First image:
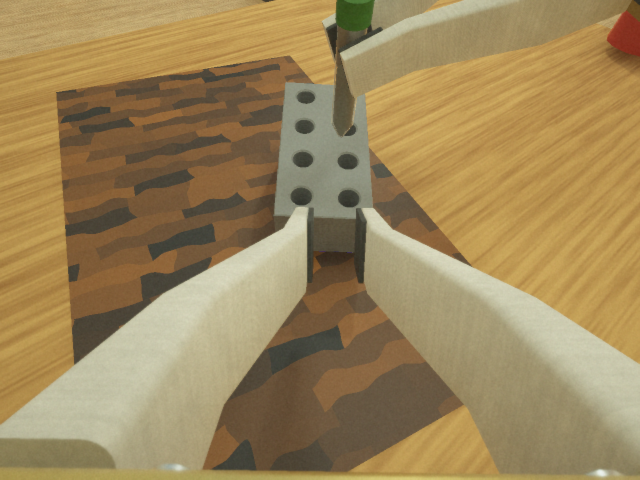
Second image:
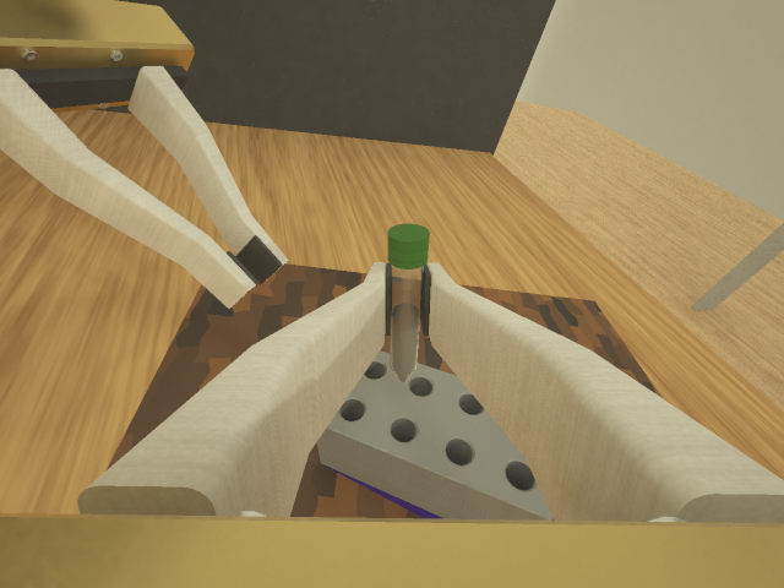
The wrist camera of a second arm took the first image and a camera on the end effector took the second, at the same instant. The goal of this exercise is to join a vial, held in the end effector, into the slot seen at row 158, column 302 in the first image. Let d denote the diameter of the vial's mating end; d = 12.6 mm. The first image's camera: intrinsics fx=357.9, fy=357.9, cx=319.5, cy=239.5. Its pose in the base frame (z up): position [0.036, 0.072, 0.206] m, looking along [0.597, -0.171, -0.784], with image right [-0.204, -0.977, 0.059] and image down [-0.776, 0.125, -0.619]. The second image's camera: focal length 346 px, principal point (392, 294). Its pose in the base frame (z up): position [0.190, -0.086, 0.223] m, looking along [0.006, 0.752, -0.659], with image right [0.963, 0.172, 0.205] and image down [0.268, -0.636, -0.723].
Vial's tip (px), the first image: (340, 135)
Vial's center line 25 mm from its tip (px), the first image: (344, 102)
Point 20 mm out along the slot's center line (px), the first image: (303, 136)
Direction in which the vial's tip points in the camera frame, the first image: [-0.02, 0.43, 0.90]
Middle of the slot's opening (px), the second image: (420, 385)
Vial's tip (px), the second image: (402, 381)
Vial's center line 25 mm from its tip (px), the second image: (404, 344)
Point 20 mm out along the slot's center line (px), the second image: (424, 363)
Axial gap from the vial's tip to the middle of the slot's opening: 28 mm
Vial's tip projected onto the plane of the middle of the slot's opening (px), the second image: (399, 413)
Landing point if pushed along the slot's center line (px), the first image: (336, 166)

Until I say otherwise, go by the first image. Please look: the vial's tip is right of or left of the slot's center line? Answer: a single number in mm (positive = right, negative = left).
22

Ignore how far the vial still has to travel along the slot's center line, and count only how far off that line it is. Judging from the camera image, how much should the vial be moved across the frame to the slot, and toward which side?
22 mm toward the left

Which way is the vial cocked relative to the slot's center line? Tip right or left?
Right

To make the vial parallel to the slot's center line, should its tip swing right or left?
Left

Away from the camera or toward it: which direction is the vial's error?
Toward the camera.

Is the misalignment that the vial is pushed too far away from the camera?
No

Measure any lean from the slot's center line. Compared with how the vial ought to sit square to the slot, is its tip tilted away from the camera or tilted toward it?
Away from the camera

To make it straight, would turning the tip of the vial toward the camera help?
Yes

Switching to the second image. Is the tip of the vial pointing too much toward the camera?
Yes
